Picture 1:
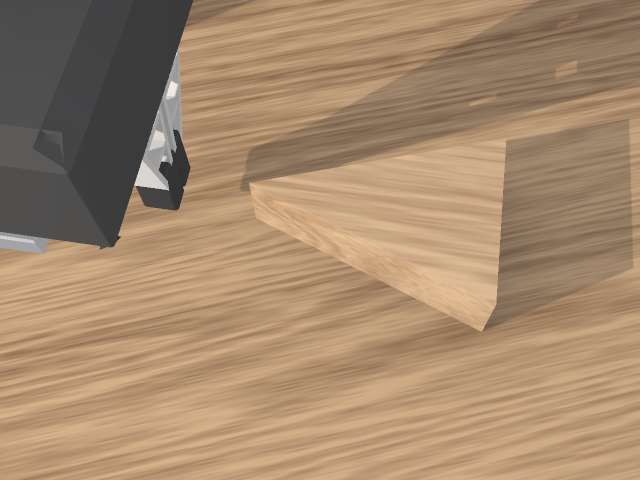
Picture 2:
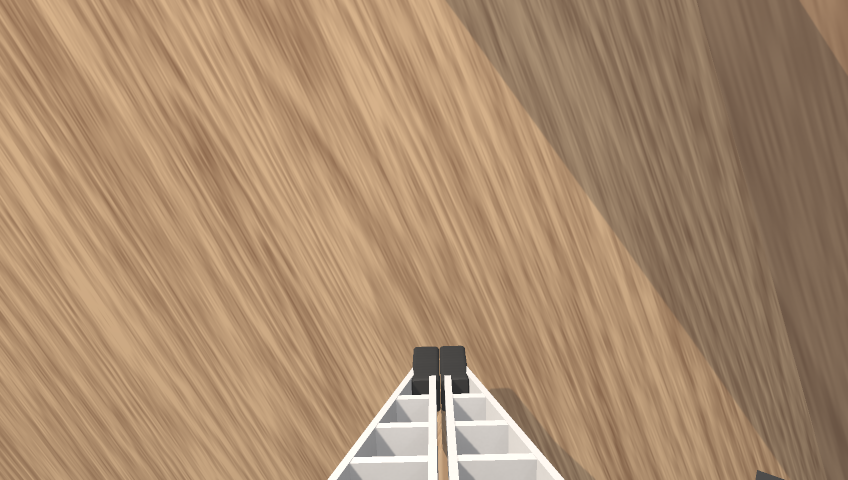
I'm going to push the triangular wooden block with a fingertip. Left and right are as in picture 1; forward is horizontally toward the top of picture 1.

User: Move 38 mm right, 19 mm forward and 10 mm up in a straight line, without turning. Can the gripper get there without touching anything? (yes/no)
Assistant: yes
